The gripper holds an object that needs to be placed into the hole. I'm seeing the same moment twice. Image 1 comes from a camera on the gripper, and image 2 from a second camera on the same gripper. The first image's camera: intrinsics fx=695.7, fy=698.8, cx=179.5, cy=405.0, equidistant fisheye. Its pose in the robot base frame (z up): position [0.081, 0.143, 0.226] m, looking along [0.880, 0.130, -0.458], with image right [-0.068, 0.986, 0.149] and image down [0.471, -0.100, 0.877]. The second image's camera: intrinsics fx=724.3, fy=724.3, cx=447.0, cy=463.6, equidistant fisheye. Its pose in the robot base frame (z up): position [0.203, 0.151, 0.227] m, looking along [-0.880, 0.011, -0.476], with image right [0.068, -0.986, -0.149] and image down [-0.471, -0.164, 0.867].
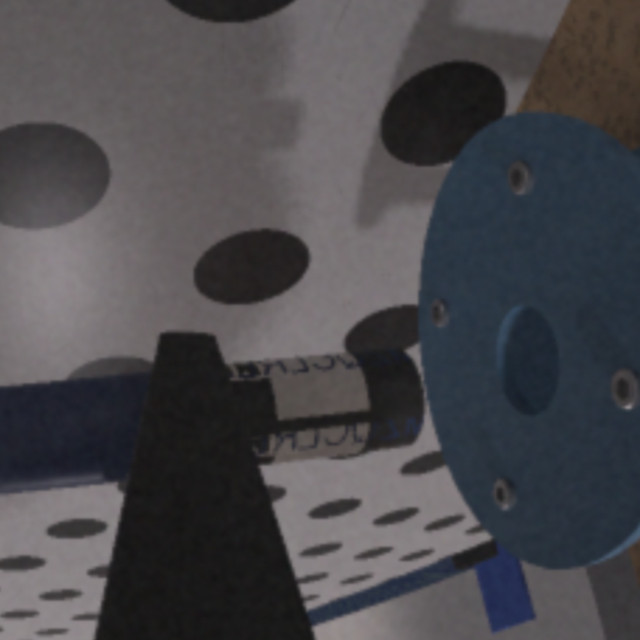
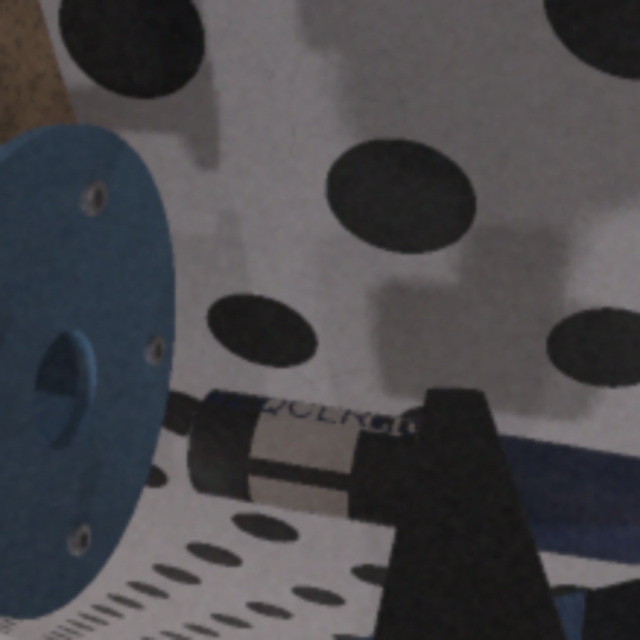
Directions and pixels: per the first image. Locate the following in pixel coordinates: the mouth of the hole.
(526, 360)
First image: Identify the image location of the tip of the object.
(404, 397)
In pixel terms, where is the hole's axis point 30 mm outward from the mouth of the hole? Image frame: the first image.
(291, 383)
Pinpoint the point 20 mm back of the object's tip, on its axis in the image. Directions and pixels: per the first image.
(223, 417)
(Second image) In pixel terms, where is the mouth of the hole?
(66, 390)
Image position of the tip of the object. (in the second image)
(205, 440)
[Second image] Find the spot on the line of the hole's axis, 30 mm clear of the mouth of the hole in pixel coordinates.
(329, 432)
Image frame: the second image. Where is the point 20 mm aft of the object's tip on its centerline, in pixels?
(402, 473)
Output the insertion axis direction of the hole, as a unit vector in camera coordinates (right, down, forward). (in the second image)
[-0.99, -0.16, 0.01]
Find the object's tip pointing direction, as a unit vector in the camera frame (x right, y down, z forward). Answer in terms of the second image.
[-0.99, -0.16, 0.02]
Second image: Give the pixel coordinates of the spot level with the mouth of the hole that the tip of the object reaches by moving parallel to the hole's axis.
(56, 415)
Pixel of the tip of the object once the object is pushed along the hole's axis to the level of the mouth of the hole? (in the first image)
(536, 382)
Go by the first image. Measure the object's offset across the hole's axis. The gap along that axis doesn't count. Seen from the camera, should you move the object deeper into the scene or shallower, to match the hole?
Deeper
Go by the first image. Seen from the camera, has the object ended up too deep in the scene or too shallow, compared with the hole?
Too shallow
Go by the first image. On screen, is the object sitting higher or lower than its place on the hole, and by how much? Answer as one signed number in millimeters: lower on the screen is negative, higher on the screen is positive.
-2.7 mm
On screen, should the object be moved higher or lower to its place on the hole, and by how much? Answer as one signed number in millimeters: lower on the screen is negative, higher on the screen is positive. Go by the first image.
+2.7 mm
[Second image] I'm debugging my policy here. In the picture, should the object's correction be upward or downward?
Upward
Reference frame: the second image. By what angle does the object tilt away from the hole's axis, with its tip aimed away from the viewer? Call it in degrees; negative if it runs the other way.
0
